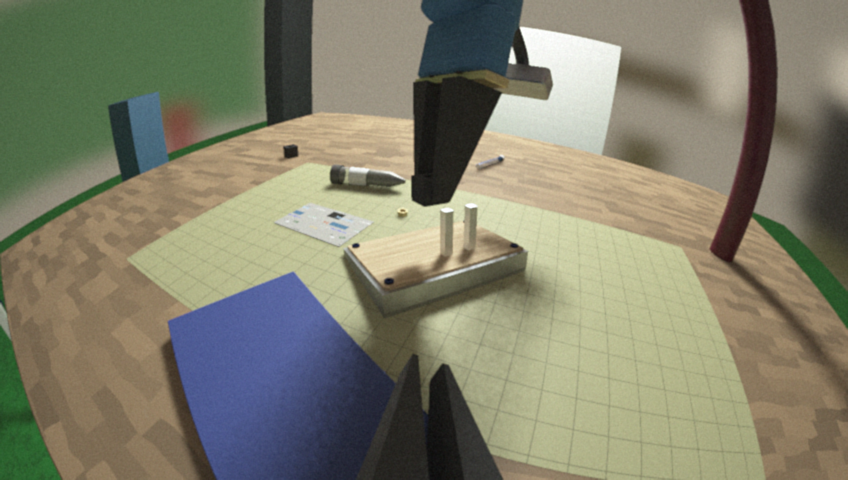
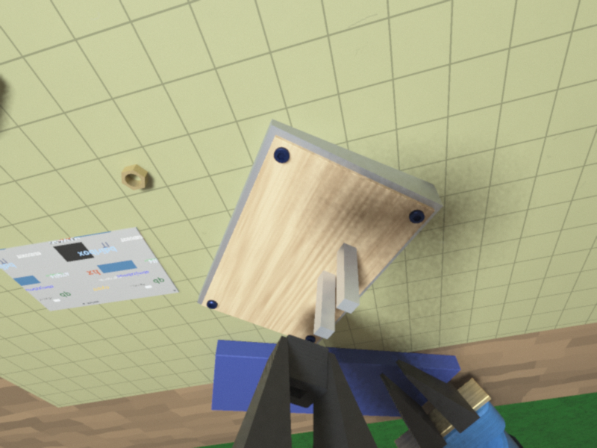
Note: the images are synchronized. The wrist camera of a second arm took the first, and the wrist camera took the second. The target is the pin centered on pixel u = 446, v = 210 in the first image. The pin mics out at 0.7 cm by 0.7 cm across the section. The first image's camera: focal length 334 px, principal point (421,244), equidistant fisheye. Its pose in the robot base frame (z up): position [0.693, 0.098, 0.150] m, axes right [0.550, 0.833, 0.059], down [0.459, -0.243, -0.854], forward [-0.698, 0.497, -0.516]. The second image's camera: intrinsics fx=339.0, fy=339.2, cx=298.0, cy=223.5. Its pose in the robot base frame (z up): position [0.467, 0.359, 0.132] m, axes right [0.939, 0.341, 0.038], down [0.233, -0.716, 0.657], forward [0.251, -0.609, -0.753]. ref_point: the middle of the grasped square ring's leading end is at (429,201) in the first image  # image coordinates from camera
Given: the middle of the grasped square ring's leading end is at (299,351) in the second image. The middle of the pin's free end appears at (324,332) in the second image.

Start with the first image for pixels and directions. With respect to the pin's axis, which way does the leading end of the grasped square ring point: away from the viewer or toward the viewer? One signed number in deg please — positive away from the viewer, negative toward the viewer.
0
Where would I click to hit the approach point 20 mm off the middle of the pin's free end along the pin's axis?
(447,182)
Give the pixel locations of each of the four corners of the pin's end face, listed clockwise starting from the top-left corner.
(440,209), (448,208), (453,210), (445,212)
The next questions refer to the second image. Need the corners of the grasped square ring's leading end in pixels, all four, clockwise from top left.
(288,333), (329,347), (310,368), (271,355)
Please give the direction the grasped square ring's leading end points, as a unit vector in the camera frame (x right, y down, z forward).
[0.10, -0.60, 0.79]
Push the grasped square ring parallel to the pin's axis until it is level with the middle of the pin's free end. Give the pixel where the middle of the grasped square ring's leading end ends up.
(301,339)
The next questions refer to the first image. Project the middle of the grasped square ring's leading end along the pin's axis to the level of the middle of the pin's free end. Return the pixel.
(429,210)
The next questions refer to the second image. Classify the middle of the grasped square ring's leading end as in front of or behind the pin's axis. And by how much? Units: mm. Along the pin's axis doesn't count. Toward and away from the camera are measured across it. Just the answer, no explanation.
Behind, 7 mm
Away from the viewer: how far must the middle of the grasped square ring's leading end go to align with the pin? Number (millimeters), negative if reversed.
-7
